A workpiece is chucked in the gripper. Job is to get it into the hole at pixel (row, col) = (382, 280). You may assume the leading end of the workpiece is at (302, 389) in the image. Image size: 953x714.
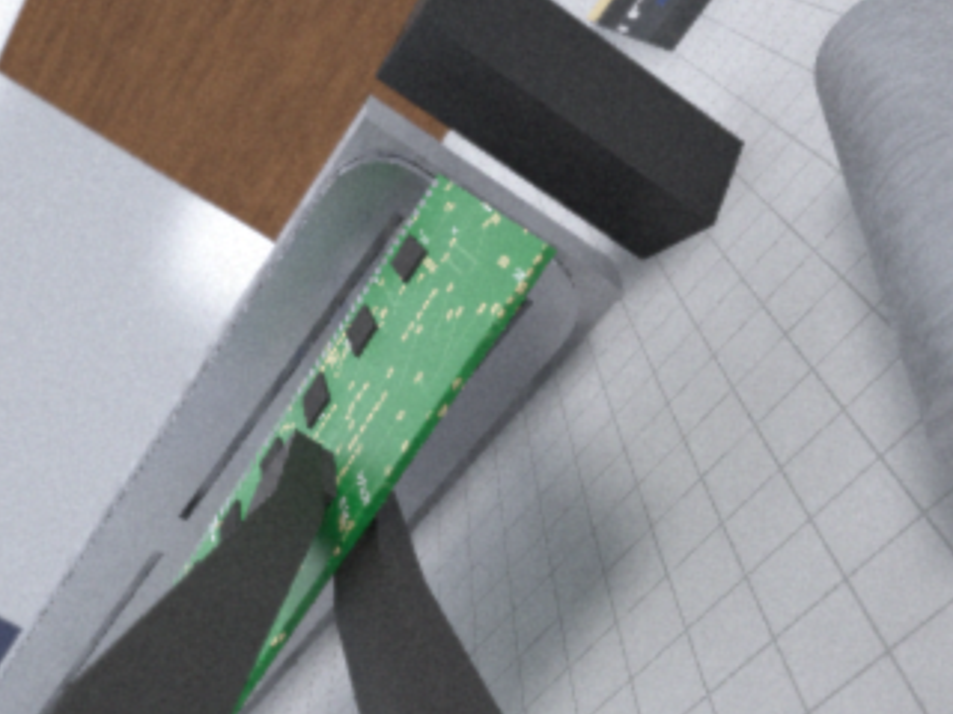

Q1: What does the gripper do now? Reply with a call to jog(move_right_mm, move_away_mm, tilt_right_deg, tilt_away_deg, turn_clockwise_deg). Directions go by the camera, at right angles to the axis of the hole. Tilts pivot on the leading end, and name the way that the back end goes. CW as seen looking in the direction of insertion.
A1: jog(-4.7, 15.9, -8, 13, 0)
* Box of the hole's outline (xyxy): [181, 217, 400, 517]
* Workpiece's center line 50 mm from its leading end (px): (326, 516)
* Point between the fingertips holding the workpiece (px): (326, 486)
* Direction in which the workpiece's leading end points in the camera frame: [-0.13, -0.32, 0.94]
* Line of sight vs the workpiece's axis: 20°
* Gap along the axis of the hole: 26.1 mm
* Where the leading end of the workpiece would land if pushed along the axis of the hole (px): (319, 325)
